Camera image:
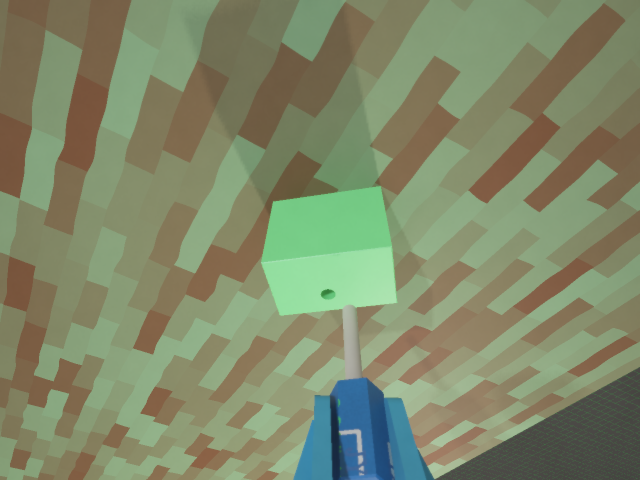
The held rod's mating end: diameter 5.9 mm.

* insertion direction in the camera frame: [0.02, -0.62, 0.79]
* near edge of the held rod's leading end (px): (349, 304)
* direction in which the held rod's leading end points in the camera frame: [0.02, -0.50, 0.86]

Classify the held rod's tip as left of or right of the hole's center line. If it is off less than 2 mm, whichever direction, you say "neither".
right

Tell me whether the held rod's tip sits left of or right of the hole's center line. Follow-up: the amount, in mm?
9 mm right
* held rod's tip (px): (349, 309)
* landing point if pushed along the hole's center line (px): (348, 289)

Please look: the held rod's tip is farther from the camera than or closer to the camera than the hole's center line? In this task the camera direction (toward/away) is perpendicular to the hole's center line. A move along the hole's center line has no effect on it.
closer

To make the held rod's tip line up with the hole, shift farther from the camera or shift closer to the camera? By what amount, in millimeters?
3 mm farther

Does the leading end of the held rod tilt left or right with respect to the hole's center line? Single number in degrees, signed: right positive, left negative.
0
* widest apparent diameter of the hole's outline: 15 px
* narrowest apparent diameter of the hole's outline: 11 px

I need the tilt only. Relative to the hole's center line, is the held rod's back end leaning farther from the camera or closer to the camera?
closer

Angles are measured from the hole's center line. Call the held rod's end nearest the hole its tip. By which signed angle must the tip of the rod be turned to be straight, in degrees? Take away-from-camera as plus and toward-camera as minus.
-8°
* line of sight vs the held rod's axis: 40°
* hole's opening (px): (328, 294)
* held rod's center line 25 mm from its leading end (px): (352, 354)
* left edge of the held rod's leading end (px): (342, 309)
